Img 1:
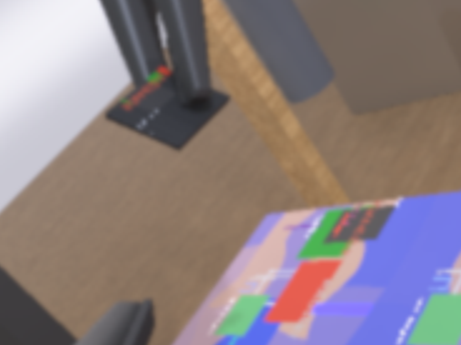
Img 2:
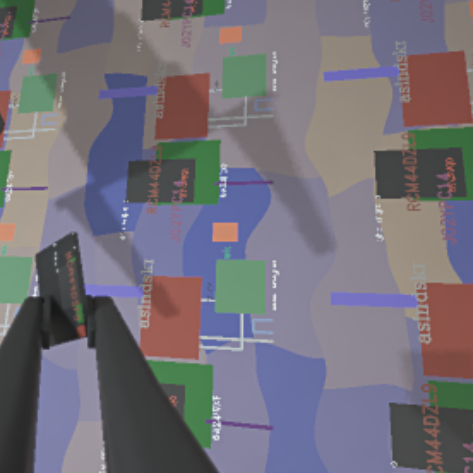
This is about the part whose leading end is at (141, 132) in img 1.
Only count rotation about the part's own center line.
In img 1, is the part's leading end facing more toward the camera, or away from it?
toward
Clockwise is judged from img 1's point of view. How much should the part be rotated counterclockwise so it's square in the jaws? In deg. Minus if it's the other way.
-31.8
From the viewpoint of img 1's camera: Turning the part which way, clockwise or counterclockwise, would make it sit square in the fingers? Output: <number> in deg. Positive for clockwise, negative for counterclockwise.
+31.8
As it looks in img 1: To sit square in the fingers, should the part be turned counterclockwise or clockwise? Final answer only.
clockwise
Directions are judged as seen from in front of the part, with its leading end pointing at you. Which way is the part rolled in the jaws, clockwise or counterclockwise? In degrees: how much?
31.8 degrees counterclockwise
